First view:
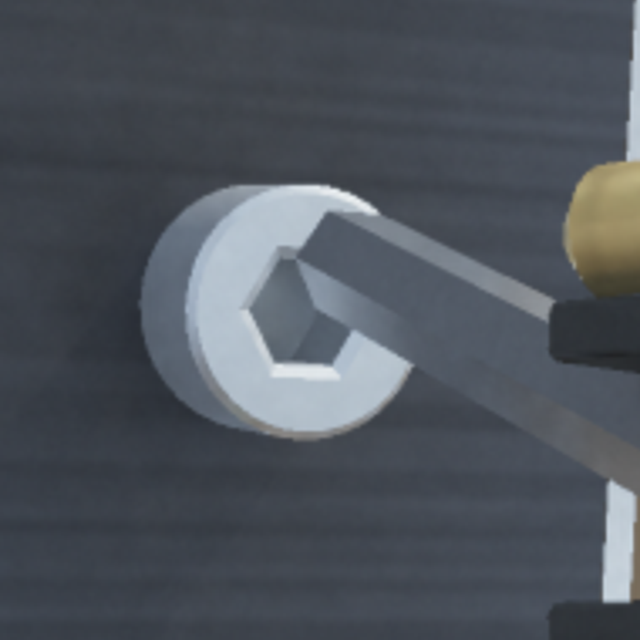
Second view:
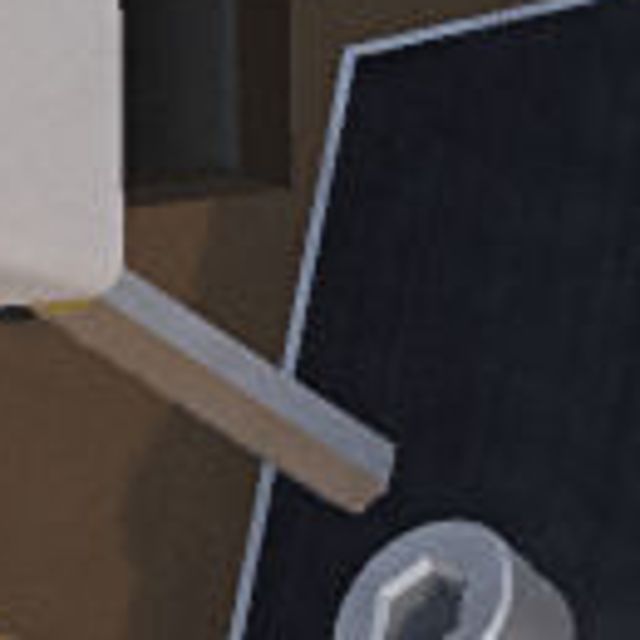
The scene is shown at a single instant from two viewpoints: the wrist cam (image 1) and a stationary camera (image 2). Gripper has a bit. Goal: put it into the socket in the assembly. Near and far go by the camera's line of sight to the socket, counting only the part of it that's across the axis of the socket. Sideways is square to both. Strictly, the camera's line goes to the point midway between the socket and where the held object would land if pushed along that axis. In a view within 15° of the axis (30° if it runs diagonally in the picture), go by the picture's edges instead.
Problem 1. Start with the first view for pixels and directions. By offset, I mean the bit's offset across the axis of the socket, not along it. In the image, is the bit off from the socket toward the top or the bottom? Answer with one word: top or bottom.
top

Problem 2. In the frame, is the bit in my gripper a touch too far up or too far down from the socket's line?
up

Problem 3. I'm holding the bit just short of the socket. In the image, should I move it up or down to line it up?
down

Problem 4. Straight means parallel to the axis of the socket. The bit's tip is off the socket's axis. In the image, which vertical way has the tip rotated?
Up

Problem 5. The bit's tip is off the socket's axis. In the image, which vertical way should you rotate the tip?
Down

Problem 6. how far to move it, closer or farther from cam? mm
farther, 2.5 mm

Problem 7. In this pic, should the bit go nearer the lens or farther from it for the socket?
Farther
